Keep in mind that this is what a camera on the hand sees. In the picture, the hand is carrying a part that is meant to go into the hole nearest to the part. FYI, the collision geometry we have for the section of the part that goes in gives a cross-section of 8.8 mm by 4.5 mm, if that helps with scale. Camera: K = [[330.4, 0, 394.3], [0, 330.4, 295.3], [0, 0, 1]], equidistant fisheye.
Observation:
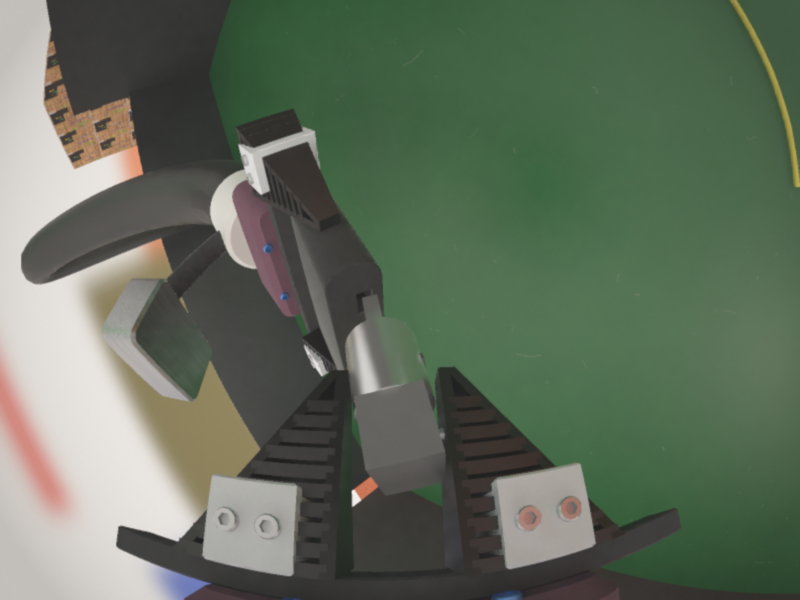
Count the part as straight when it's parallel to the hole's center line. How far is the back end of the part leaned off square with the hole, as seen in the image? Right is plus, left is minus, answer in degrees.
-12°
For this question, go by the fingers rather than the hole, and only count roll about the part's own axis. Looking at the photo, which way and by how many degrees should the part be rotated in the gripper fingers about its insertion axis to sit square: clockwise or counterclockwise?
clockwise, 7°
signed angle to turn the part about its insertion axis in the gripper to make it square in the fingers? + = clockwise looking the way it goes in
+7°
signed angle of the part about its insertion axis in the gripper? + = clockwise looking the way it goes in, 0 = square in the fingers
-7°
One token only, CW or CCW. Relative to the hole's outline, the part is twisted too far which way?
CCW
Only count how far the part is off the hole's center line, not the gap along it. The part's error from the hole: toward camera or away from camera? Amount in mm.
Toward camera, 5 mm.
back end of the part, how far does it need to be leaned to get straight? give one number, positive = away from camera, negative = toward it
+10°
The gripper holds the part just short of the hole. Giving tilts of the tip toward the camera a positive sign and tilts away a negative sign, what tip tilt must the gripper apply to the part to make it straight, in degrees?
+10°
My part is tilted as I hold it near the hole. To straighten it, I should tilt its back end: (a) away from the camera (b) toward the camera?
a
